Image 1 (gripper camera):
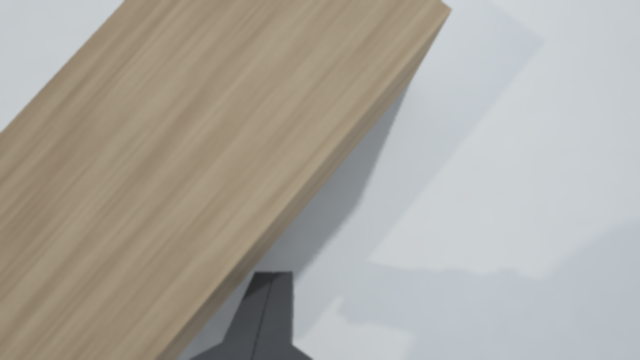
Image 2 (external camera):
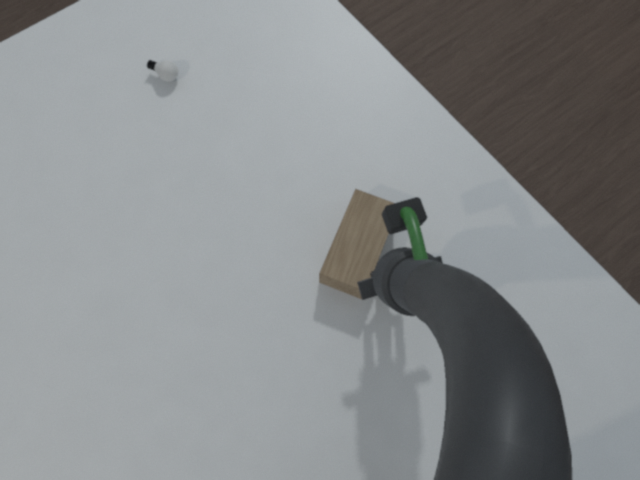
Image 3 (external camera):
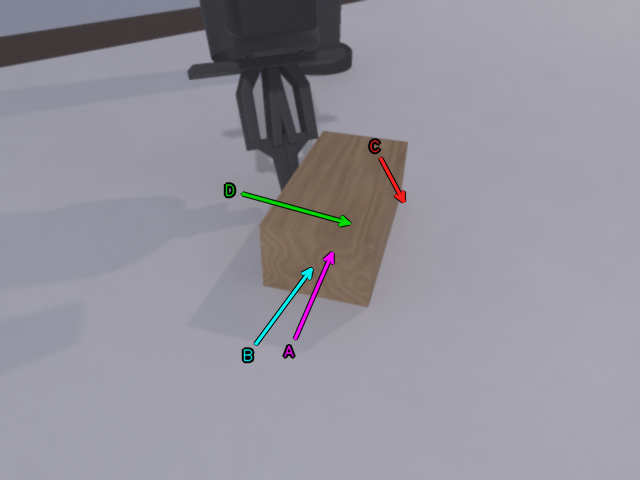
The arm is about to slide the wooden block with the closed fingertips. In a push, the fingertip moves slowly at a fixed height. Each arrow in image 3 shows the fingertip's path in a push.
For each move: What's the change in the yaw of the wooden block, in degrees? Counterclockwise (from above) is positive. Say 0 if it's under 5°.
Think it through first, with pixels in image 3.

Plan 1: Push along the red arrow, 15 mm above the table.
Center of mass: (342, 206)
Path: (380, 158) to (403, 201)
Looking along the push, its line passes 44 mm left of the center of mass.
Pushing on the left turns it clockwise.
Answer: -20
